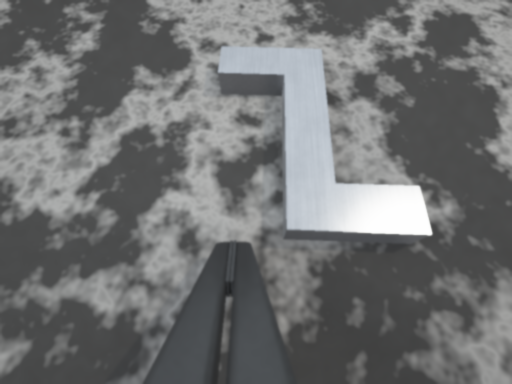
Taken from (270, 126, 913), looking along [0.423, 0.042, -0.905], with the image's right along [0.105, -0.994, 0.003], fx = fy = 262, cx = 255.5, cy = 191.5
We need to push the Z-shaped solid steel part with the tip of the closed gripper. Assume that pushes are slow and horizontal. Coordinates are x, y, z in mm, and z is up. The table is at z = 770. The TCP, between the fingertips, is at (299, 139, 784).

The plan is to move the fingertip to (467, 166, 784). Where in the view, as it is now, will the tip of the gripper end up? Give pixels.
(230, 27)

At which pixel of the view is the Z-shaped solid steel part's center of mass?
(304, 132)

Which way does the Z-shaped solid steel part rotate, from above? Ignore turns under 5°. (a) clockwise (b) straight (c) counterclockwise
a

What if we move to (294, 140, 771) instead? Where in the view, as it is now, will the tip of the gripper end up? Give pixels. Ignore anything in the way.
(233, 261)

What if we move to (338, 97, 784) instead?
(321, 185)
